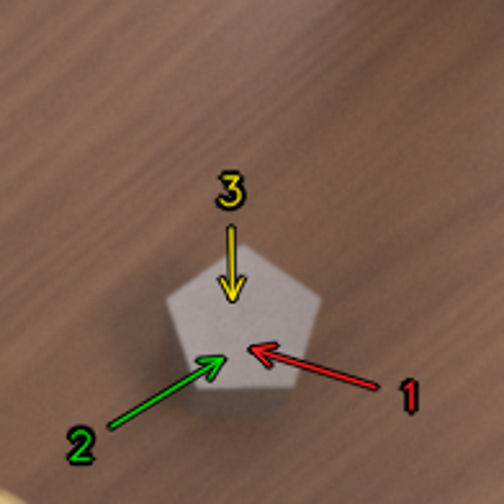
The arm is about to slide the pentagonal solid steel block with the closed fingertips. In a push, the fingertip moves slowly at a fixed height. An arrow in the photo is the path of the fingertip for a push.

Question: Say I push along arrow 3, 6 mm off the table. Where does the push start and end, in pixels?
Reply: From (231, 227) to (232, 299)

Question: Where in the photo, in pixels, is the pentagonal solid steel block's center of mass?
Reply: (237, 340)

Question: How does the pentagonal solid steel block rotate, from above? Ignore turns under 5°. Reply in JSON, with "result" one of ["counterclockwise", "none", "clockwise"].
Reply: {"result": "none"}
